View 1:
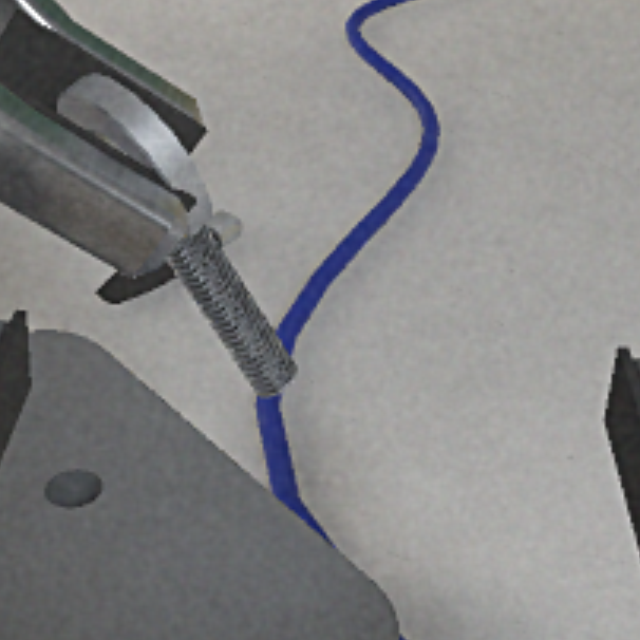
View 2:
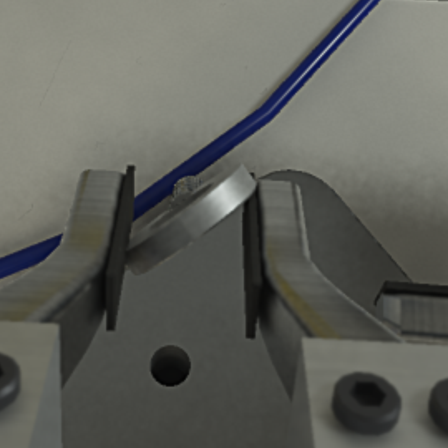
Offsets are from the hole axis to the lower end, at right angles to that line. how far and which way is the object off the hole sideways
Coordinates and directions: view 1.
24.8 mm right
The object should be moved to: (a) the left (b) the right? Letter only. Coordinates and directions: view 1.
a
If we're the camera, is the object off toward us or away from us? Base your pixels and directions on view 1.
toward us
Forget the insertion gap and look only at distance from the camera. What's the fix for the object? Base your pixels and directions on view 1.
Move it away from the camera.
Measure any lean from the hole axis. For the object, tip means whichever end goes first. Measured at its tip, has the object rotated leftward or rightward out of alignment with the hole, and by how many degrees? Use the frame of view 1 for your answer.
Rightward, 29°
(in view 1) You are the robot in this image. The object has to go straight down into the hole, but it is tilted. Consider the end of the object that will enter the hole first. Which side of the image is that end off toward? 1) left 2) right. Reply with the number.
2
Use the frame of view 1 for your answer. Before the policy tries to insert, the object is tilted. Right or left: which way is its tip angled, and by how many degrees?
Right, 29 degrees
